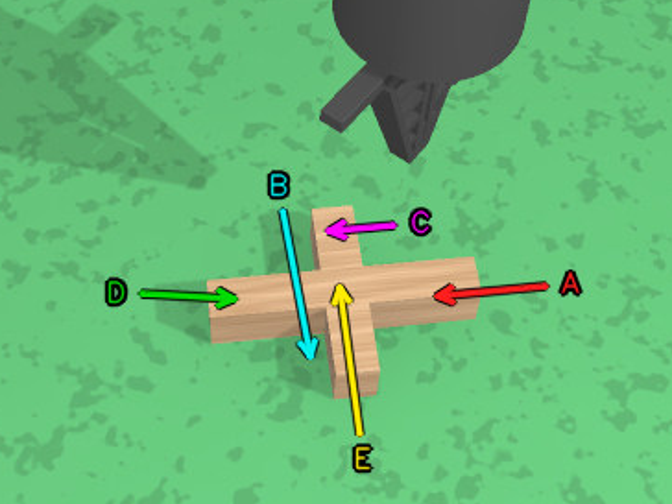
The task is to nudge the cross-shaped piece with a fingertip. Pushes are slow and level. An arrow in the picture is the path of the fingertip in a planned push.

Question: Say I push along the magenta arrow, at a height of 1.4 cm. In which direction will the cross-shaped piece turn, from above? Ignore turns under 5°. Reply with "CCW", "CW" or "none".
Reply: CCW
